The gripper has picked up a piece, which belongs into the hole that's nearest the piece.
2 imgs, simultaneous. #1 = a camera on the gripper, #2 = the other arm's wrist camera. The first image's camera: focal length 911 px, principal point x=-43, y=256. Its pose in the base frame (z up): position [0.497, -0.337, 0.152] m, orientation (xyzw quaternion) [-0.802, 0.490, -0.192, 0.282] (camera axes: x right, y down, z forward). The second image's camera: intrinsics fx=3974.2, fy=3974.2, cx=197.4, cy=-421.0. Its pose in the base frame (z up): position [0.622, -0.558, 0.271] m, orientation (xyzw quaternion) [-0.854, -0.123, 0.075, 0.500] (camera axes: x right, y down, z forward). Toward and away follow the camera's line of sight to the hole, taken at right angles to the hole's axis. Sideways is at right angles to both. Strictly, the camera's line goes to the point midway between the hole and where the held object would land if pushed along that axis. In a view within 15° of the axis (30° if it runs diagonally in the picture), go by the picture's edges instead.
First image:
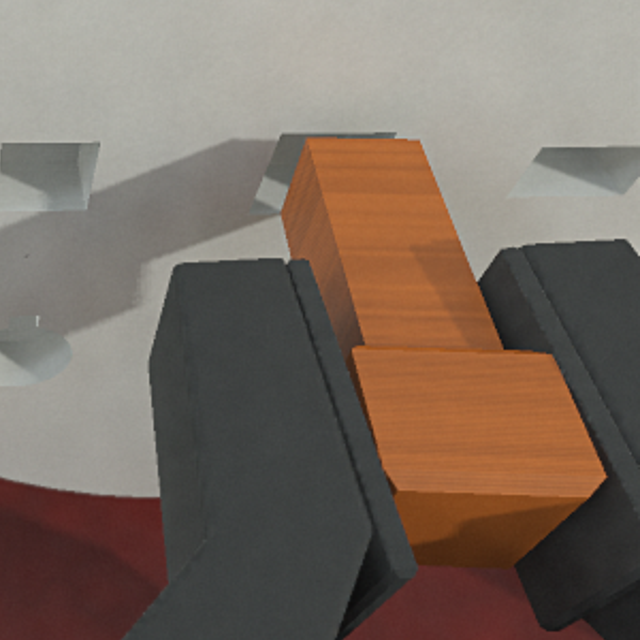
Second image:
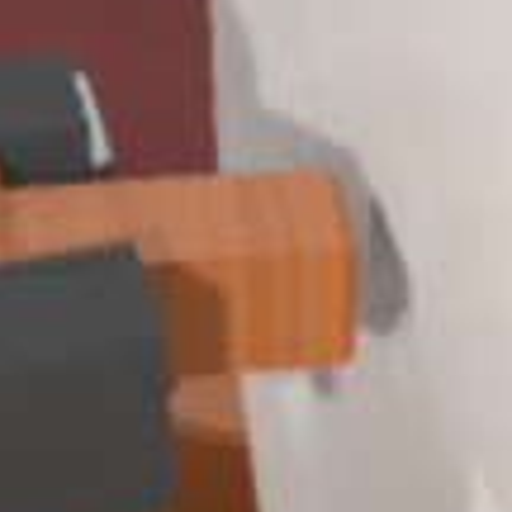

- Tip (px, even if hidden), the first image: x=344, y=172
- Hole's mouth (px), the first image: x=319, y=175
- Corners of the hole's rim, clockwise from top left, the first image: x=281, y=133, x=397, y=132, x=353, y=212, x=248, y=214
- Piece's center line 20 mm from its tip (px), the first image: x=399, y=348
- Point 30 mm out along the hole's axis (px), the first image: x=434, y=447
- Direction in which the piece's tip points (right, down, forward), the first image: [0.06, -0.76, 0.65]
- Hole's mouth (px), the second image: x=390, y=295
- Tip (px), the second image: x=347, y=264
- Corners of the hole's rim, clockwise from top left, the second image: x=371, y=184, x=413, y=282, x=409, y=408, x=368, y=307
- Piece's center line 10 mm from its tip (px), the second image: x=205, y=274
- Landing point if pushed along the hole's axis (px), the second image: x=392, y=257
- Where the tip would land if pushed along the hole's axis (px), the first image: x=334, y=148

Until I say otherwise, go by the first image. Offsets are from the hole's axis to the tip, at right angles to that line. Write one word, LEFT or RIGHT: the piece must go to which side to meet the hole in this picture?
LEFT

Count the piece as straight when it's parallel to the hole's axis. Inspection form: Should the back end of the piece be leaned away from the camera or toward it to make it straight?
The back end should be leaned 3.6° away from the camera.

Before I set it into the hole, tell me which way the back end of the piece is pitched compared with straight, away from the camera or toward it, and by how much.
Toward the camera by 3.6°

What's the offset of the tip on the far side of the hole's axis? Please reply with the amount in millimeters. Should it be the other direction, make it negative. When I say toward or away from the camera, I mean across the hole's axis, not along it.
-2.8

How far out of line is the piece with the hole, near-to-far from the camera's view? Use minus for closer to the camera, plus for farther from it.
-2.8 mm

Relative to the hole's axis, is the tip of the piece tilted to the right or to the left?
Right

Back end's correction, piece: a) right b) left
a

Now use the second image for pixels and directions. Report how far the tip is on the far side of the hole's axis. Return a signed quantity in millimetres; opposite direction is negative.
-2.5

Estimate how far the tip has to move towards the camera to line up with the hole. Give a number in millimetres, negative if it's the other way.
-2.5

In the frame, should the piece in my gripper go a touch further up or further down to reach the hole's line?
down

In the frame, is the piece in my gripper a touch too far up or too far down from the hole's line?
up
